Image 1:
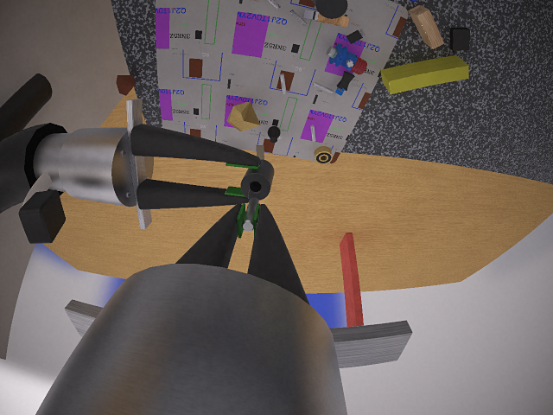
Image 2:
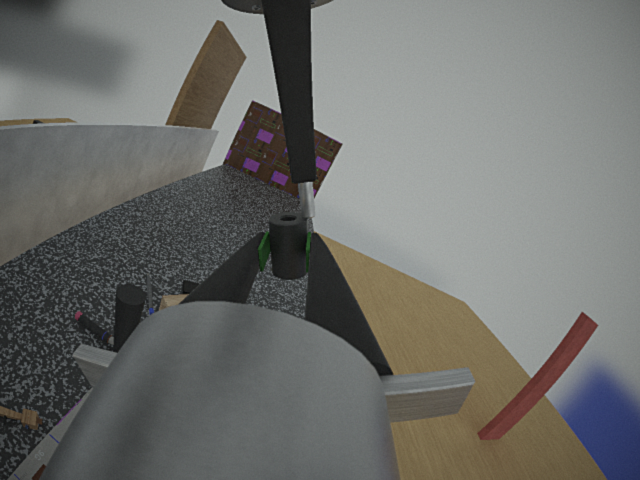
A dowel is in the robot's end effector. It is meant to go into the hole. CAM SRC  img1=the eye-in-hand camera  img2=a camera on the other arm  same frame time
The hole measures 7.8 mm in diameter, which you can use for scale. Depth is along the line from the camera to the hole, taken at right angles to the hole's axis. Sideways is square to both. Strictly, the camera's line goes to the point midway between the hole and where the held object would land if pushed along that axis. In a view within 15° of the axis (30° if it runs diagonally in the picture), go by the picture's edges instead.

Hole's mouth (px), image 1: (255, 187)
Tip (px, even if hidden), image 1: (254, 201)
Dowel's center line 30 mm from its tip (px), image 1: (249, 220)
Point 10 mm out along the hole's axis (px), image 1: (252, 193)
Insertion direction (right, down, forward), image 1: [0.08, -0.47, 0.88]
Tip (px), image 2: (308, 217)
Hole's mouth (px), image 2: (288, 217)
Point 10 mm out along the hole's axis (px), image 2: (287, 199)
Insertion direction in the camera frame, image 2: [-0.01, 0.91, 0.40]
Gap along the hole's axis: 0.5 mm
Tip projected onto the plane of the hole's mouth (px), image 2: (308, 217)
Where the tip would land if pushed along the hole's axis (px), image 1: (254, 201)
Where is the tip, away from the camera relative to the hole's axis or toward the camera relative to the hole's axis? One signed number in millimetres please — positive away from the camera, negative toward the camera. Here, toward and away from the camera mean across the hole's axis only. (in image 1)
10.4
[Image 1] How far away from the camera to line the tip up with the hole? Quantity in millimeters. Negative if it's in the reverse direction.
-10.4
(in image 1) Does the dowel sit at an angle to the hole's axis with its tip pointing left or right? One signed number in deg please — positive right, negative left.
-1
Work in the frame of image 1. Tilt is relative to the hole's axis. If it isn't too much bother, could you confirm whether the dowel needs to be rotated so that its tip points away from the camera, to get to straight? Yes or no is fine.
No
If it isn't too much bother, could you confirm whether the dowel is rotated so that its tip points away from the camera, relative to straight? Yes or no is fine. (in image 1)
Yes
